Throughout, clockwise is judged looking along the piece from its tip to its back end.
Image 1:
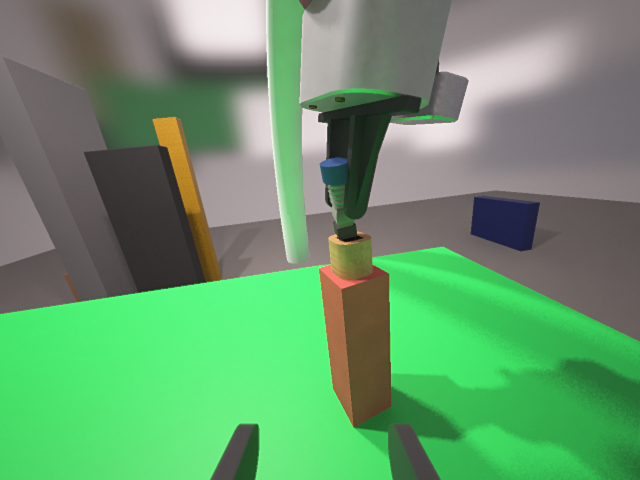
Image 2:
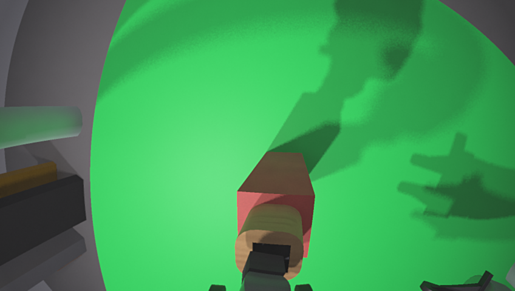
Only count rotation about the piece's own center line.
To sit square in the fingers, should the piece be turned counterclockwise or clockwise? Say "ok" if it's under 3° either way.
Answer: clockwise
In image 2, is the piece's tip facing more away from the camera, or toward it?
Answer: away
